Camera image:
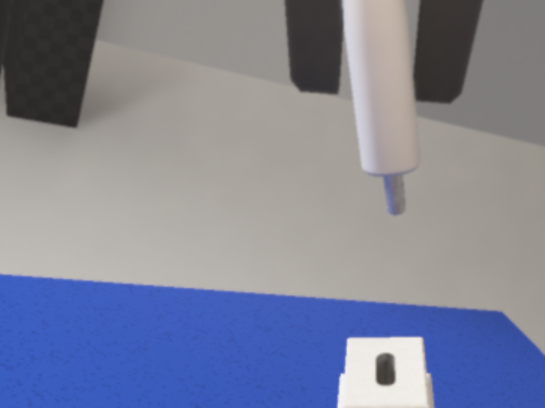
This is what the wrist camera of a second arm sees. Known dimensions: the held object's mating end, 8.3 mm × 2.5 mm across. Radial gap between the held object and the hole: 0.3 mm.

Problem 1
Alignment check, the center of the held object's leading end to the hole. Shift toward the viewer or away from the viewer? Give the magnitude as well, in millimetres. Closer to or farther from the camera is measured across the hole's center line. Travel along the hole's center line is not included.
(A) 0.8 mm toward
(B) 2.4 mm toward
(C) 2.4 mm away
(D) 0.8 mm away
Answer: A
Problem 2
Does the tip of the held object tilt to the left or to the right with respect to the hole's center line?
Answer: right
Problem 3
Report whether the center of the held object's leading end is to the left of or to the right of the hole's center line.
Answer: right
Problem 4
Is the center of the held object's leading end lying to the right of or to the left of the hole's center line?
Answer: right
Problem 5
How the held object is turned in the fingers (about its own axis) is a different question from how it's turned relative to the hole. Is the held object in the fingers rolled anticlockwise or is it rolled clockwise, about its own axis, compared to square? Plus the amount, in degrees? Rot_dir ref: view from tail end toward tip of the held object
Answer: 0 deg
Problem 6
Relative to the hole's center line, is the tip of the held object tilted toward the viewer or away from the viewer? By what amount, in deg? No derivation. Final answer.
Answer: 3 deg away
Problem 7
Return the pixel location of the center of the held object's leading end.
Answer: (396, 202)
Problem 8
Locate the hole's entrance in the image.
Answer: (385, 368)
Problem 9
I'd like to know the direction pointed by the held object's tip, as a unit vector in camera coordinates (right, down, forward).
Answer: [0.10, 0.89, 0.45]
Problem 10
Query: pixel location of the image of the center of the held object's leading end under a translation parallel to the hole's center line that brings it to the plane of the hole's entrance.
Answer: (396, 365)
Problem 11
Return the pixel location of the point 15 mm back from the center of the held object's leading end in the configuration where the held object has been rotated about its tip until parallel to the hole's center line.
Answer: (396, 96)
